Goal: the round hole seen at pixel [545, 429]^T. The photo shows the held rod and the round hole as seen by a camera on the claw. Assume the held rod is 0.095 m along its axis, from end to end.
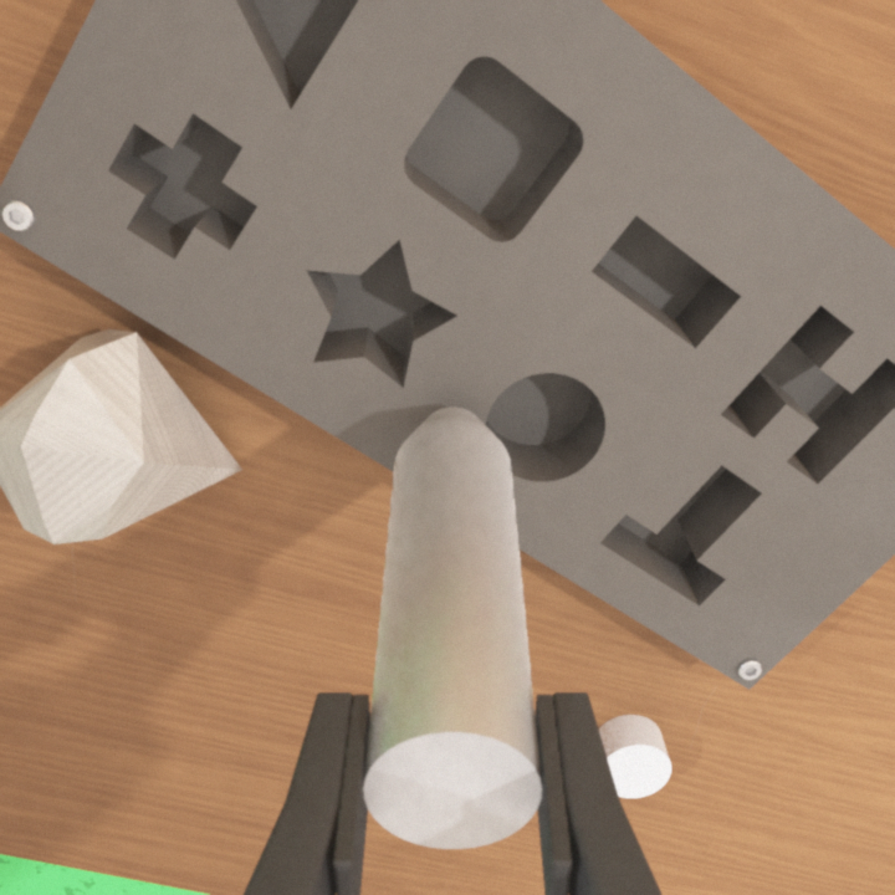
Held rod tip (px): (452, 434)
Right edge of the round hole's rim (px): (605, 418)
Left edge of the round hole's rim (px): (486, 439)
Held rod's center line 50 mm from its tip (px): (452, 581)
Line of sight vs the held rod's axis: 31 degrees
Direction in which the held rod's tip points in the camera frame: [0.00, -0.53, 0.85]
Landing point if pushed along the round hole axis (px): (451, 422)
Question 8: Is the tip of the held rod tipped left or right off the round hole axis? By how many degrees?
Right, 3 degrees
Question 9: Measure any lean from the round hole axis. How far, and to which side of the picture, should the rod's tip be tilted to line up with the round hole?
3° to the left
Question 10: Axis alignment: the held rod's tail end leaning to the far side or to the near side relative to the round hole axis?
Far side
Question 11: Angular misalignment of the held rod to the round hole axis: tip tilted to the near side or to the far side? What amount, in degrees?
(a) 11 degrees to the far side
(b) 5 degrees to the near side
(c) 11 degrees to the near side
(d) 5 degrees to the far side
b
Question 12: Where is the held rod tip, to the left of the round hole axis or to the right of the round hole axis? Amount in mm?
Left, 20.7 mm
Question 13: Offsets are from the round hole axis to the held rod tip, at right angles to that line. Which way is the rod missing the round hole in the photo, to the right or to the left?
It's missing it to the left.
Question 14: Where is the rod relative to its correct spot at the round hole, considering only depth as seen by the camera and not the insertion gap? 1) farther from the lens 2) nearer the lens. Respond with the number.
2
